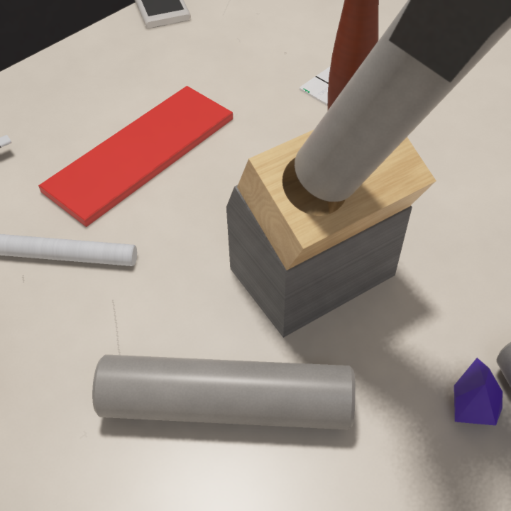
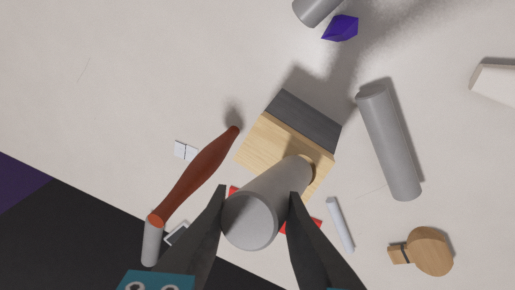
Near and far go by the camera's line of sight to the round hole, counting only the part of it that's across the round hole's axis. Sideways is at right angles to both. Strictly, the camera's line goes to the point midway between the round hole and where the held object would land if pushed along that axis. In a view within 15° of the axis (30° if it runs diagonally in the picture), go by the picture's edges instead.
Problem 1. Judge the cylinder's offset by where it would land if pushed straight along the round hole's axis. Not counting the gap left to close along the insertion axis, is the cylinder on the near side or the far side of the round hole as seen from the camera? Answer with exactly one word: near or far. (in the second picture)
near

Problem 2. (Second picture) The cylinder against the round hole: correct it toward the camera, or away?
away

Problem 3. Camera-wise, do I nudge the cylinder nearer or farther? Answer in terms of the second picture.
farther

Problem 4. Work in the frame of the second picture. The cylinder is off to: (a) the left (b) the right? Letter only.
a

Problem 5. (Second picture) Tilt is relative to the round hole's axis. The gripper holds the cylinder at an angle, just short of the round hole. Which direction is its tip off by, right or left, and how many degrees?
Right, 8.6 degrees

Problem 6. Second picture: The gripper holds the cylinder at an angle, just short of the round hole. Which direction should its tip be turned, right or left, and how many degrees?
Left, 8.6 degrees

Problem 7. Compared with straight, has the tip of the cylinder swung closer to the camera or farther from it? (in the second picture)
farther
